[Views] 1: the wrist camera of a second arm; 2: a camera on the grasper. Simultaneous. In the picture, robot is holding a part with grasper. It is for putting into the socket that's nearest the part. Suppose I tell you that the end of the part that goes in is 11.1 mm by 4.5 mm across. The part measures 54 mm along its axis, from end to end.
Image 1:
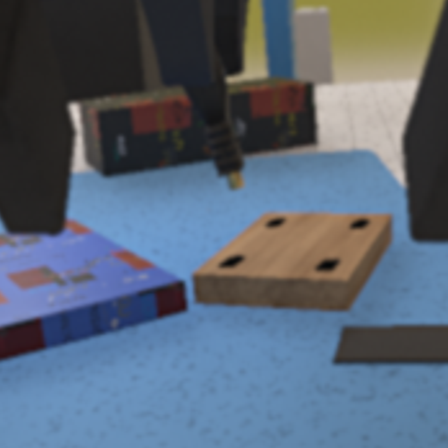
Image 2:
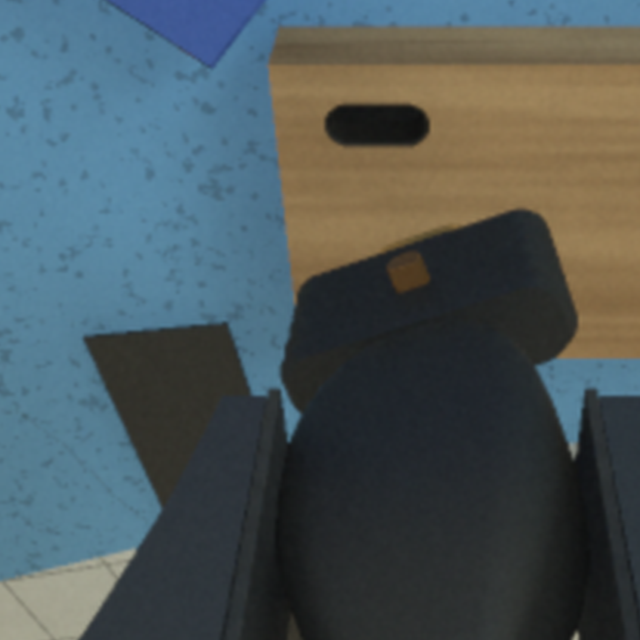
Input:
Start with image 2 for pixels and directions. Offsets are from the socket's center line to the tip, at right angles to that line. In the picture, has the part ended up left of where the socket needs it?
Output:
No
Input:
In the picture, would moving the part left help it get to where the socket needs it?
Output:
Yes
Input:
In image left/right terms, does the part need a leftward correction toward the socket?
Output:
Yes
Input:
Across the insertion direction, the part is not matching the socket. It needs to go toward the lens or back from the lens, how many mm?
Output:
Toward the lens, 1 mm.
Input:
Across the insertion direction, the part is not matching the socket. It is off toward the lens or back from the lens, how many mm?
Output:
Back from the lens, 1 mm.
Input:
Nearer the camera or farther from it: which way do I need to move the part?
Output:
Nearer the camera.
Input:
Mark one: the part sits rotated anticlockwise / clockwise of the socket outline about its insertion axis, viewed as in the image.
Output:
anticlockwise
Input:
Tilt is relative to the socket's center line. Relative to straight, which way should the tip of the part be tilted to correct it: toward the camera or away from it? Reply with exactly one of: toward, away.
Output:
toward
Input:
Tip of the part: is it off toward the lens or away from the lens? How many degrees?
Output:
Away from the lens, 14°
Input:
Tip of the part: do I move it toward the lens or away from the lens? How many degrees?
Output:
Toward the lens, 14°
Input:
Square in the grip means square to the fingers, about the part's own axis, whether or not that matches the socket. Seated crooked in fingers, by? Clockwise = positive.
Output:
-19°
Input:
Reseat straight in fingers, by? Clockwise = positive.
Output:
+19°
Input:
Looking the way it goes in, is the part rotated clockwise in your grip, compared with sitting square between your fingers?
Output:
No
